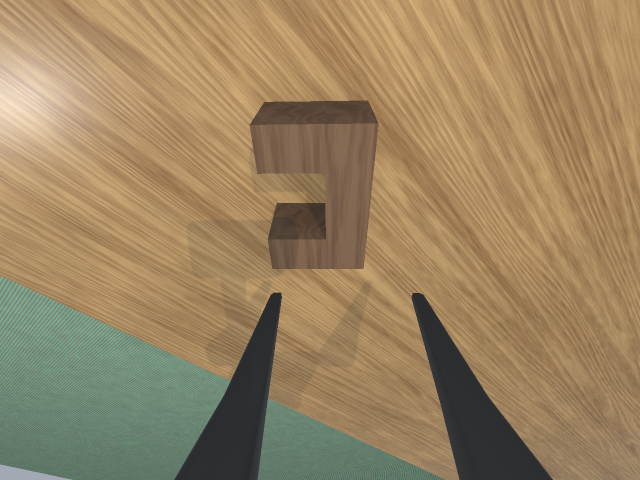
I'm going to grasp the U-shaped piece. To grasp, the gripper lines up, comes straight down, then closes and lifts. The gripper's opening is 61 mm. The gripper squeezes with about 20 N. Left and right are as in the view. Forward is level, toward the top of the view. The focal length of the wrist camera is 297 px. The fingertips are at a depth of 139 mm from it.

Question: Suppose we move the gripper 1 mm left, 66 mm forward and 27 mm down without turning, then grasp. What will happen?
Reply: A finger hits the U-shaped piece on the way in.
